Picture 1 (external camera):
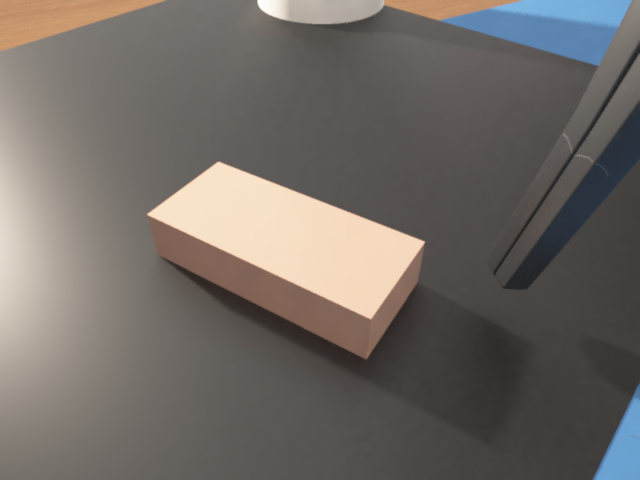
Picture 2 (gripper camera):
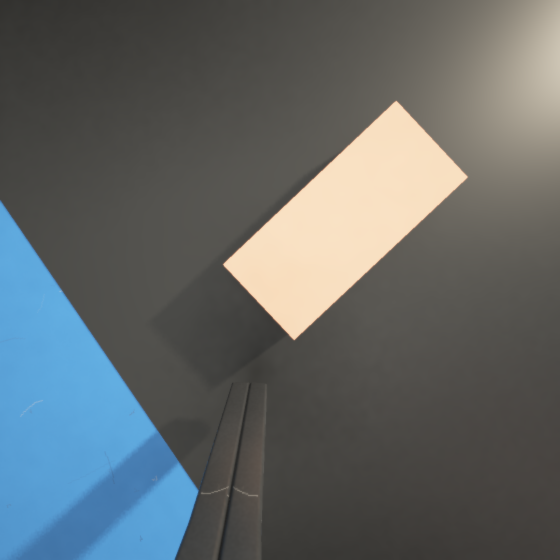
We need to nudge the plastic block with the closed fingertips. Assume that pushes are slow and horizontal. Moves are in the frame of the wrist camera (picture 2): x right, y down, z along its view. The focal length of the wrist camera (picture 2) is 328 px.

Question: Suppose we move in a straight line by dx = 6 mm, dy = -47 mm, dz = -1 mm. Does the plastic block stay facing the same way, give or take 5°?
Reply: No.

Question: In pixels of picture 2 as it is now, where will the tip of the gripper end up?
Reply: (266, 263)

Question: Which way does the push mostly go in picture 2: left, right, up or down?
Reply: up

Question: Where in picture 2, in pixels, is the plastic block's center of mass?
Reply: (340, 225)

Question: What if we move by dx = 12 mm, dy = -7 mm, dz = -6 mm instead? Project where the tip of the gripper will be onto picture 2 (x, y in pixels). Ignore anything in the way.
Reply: (284, 376)
